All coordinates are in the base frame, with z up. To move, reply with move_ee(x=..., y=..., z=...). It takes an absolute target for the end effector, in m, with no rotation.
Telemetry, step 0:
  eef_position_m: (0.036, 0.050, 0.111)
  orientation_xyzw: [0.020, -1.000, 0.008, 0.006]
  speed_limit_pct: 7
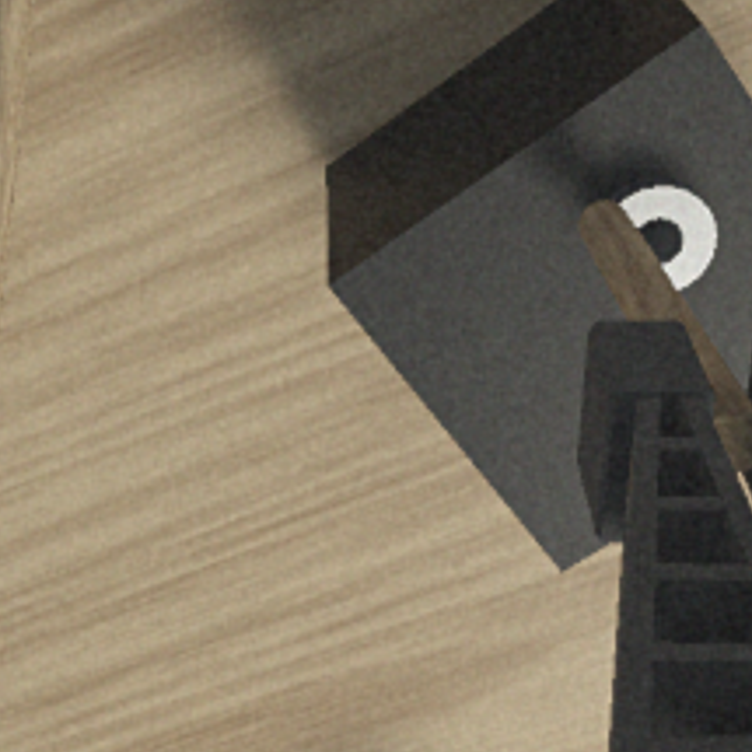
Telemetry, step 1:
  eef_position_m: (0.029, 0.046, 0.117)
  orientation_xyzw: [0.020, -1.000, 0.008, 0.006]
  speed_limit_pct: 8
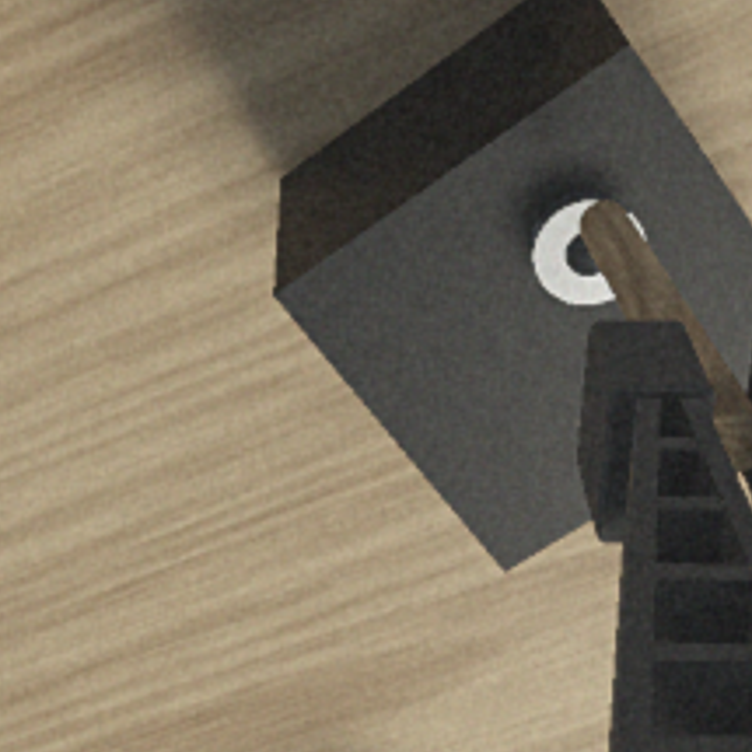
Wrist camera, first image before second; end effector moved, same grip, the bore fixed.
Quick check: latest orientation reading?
[0.020, -1.000, 0.008, 0.006]
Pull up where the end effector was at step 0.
(0.036, 0.050, 0.111)
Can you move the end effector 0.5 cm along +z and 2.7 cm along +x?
move_ee(x=0.056, y=0.046, z=0.122)
